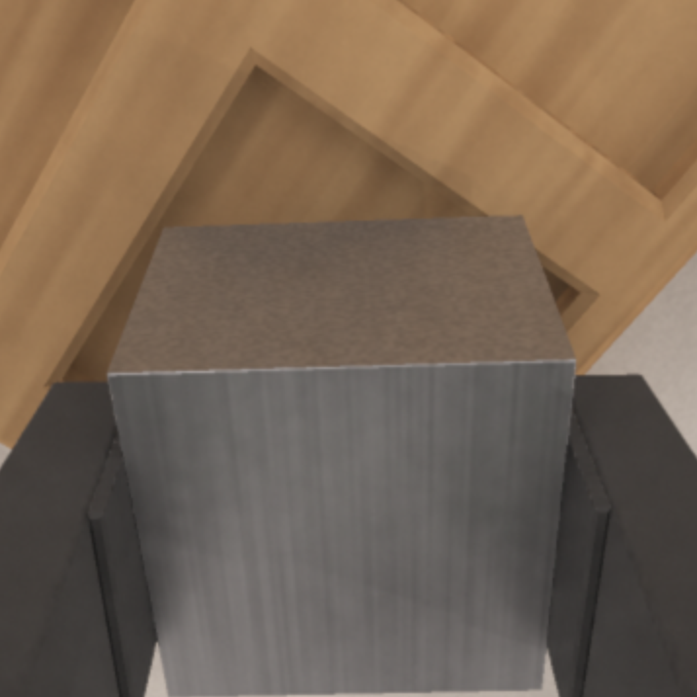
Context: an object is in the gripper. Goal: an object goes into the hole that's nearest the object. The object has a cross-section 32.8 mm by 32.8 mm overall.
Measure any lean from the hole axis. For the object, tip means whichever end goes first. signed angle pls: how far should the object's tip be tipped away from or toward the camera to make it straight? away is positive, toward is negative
+2°
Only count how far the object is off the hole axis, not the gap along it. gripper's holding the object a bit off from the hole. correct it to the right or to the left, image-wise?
to the left
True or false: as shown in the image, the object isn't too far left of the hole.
True
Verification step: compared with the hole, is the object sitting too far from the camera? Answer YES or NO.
YES
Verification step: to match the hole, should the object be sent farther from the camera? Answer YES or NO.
NO
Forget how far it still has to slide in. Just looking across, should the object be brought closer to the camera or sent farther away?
closer
